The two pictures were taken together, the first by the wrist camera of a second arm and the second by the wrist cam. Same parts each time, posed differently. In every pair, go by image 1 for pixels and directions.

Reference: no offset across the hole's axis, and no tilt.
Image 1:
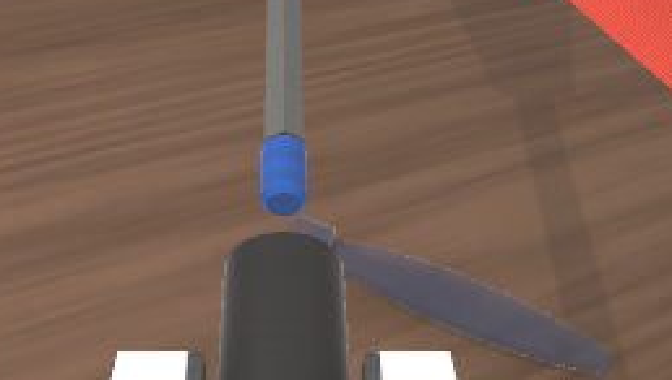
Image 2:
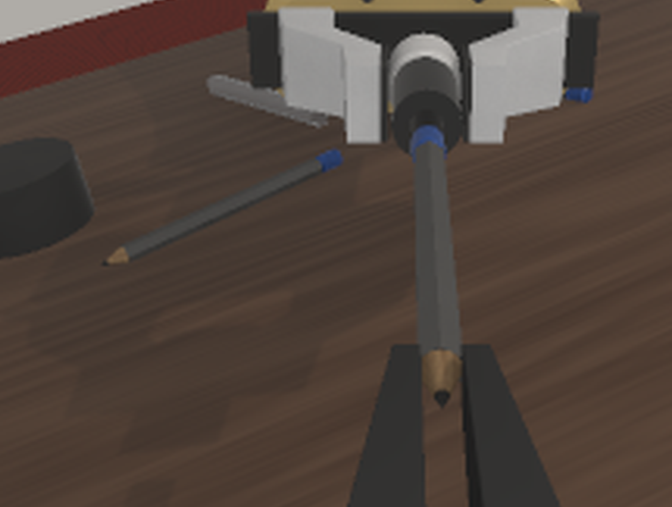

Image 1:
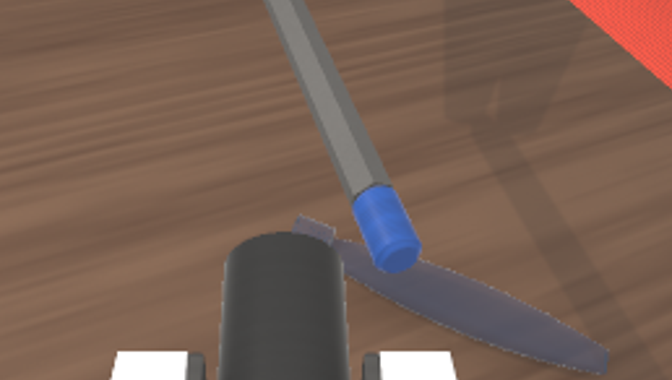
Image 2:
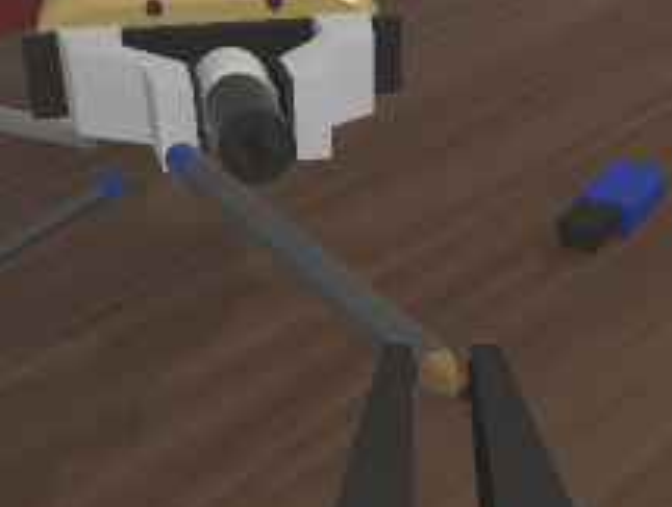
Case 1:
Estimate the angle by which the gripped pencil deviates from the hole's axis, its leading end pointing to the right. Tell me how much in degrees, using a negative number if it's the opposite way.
16.3
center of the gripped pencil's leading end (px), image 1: x=400, y=260
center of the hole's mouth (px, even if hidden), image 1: x=283, y=269
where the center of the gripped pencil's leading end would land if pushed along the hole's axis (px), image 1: x=402, y=270
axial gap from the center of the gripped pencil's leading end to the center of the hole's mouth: 2 mm

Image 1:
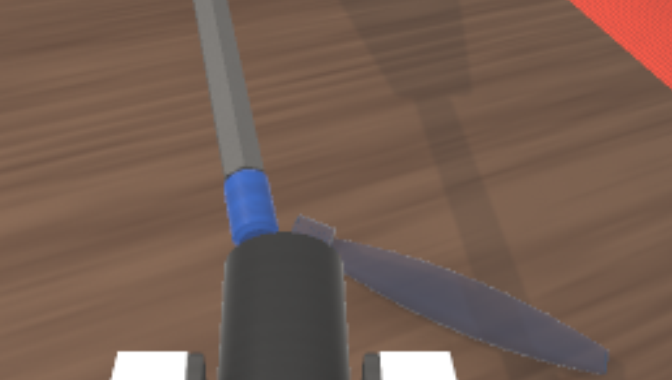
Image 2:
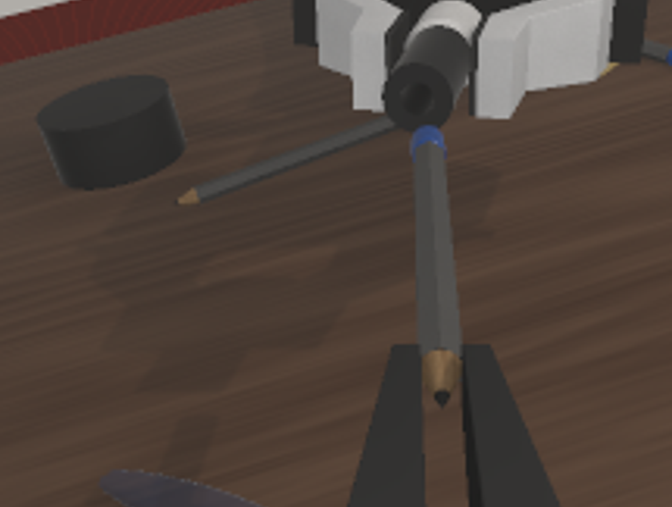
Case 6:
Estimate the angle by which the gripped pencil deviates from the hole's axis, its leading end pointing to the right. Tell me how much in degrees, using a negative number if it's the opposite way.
11.4
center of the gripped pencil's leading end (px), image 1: x=256, y=240
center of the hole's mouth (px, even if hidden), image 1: x=283, y=269
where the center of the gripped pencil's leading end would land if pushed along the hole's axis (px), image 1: x=255, y=295
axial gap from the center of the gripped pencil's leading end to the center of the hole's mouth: 10 mm

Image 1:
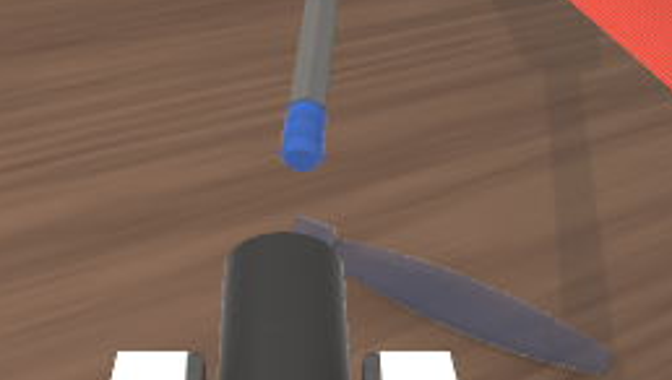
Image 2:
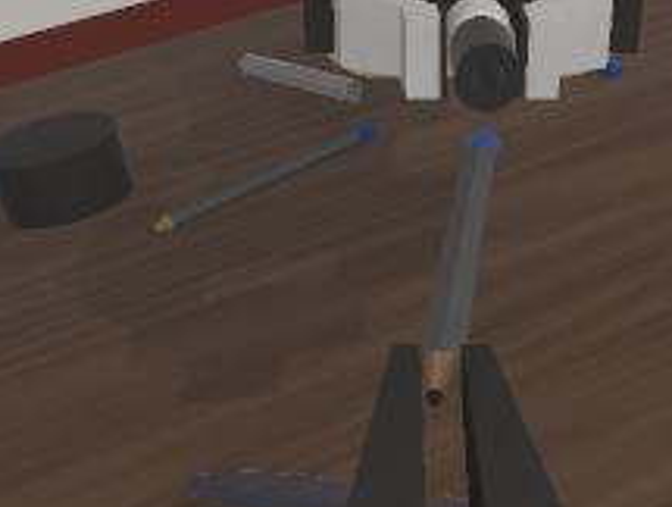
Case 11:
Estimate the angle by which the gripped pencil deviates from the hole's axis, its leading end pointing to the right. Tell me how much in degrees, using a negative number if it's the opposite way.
-7.0
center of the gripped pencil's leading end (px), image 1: x=300, y=160
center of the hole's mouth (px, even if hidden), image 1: x=283, y=269
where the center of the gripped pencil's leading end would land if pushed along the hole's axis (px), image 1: x=303, y=301
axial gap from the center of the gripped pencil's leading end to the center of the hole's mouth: 27 mm
